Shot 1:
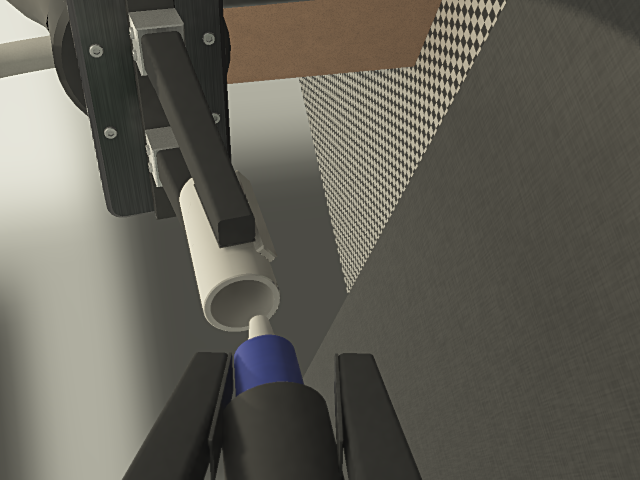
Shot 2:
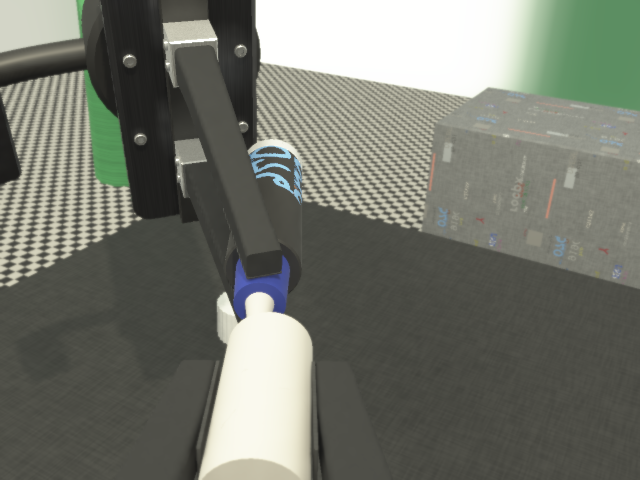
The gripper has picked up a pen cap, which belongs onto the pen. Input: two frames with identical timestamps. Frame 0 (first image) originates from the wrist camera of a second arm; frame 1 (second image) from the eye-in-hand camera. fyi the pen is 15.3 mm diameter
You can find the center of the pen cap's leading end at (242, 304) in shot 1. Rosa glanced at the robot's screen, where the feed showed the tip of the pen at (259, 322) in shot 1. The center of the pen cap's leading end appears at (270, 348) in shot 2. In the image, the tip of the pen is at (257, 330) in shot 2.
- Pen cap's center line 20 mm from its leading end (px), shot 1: (228, 254)
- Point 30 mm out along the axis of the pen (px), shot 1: (246, 244)
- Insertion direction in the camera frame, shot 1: [0.17, 0.61, -0.78]
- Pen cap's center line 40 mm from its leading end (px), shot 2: (256, 471)
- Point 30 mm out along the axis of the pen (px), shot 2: (249, 417)
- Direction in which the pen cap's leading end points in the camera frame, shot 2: [0.01, -0.42, 0.91]
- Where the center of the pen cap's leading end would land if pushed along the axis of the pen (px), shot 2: (272, 320)
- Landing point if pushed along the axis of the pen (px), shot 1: (246, 334)
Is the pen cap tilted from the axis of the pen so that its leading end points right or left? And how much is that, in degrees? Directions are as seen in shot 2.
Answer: Right, 2°
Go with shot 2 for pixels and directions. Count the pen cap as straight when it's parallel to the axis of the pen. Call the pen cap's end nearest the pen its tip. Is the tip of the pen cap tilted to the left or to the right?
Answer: The tip is tilted to the right.
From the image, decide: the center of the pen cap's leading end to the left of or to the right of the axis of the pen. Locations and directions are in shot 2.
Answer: Right
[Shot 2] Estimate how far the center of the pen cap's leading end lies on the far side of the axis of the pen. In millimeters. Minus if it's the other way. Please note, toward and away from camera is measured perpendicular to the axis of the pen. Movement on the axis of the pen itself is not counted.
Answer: -3
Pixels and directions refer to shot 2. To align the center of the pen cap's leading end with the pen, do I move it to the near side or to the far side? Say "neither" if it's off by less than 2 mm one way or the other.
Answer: Far side
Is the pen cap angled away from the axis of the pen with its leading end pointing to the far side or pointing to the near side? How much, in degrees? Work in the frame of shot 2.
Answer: Far side, 6°
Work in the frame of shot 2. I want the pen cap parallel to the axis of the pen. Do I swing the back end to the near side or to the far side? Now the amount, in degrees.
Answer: Far side, 6°
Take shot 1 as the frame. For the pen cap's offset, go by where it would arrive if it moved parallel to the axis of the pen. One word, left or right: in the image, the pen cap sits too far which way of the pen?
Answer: left
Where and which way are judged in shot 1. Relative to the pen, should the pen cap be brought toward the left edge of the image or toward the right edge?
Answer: It should be brought toward the right edge.
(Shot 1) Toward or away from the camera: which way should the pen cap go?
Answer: Toward the camera
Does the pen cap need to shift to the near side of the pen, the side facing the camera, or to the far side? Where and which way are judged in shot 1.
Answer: near
